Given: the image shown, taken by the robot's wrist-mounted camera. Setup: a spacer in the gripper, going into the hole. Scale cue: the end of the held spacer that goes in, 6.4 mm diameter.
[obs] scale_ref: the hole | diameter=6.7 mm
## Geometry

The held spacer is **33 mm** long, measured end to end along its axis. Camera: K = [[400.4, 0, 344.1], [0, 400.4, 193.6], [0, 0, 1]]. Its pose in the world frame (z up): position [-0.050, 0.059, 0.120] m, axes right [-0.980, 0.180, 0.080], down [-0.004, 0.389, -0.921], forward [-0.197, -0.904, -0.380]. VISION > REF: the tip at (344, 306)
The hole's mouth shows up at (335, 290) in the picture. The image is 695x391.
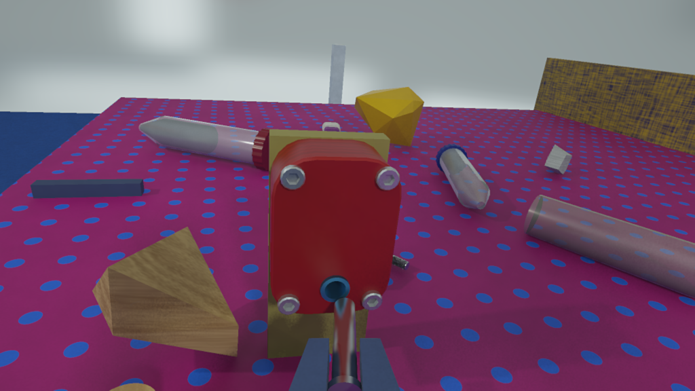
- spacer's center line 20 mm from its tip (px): (344, 354)
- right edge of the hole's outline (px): (345, 287)
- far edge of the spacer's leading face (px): (346, 314)
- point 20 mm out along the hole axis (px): (347, 336)
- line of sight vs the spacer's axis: 37°
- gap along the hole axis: 2.1 mm
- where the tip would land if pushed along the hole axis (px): (343, 302)
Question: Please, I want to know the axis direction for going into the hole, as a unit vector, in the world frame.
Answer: [0.00, -1.00, 0.00]
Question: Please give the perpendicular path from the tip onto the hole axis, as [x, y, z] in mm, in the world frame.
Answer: [2.9, 0.0, 4.7]
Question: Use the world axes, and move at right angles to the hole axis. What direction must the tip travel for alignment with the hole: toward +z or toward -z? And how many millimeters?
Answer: 4.7 mm +z
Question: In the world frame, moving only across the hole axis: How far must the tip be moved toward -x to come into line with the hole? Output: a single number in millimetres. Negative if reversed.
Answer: -2.9
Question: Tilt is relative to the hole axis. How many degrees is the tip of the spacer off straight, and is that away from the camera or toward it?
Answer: 4°, away from the camera
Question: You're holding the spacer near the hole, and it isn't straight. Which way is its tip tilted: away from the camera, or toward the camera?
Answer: away
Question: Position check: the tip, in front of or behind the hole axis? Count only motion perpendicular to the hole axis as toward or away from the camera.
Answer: behind
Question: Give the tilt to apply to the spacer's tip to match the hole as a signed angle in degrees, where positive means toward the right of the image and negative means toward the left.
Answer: -10°
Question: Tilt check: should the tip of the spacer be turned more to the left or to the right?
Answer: left
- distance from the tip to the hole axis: 5.5 mm
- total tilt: 10°
